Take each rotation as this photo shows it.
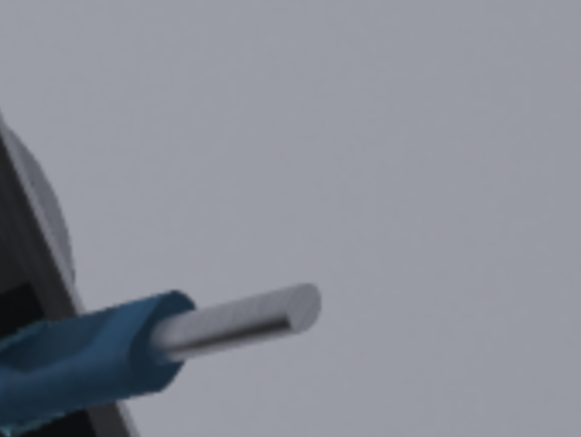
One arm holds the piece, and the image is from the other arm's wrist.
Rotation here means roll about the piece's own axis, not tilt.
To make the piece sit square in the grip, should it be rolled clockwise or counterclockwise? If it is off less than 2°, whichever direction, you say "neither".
Clockwise

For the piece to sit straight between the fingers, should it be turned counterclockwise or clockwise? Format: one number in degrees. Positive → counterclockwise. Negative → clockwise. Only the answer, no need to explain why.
-19
